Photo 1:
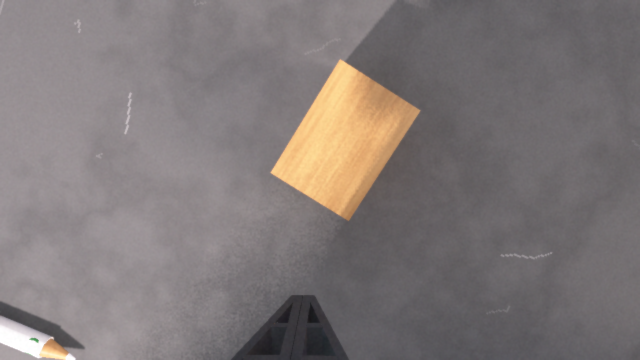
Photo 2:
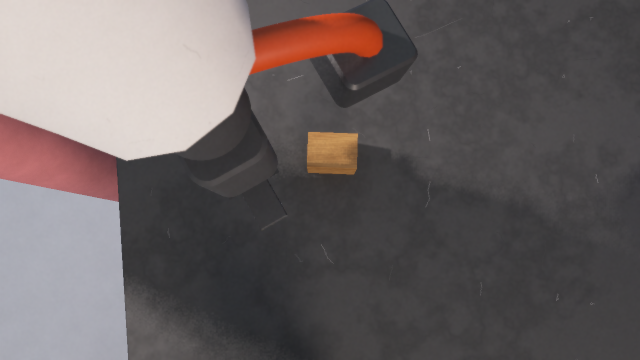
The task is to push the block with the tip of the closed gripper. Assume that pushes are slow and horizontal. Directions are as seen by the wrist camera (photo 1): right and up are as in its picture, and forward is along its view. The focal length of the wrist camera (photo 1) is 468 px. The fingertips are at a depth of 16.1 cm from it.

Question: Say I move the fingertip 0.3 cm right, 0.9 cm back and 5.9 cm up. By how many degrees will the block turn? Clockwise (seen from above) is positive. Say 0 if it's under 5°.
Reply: 23

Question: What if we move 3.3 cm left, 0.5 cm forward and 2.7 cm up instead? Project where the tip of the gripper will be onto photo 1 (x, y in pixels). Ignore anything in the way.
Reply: (211, 232)

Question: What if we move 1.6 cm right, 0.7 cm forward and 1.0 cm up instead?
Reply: (348, 280)

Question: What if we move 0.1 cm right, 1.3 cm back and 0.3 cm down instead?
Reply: (304, 333)

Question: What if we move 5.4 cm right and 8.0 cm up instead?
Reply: (461, 79)
